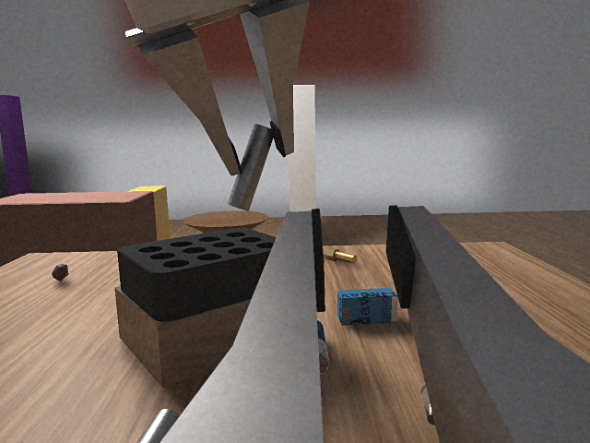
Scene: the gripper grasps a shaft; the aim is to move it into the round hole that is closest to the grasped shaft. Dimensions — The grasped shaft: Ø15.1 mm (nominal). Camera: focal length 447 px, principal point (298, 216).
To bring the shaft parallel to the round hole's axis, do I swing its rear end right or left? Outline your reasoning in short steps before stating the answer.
Lower end at (238, 207)
50 mm back along its center line: (261, 136)
If it were straight, that would be at (234, 131)
The difference has a component of 27.1 px right
At about 1.52 px/mm, that's 27.1 / 1.52 = 17.8 mm
Its rear end leans asin(17.8 / 50) = 21° that way, so its lower end points left
=> left
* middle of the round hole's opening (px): (239, 250)
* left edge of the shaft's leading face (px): (227, 203)
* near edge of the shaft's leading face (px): (238, 208)
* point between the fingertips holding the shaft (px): (260, 160)
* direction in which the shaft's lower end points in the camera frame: [-0.32, 0.95, 0.03]
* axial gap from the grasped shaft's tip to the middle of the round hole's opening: 29.0 mm
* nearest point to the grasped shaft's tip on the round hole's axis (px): (238, 208)
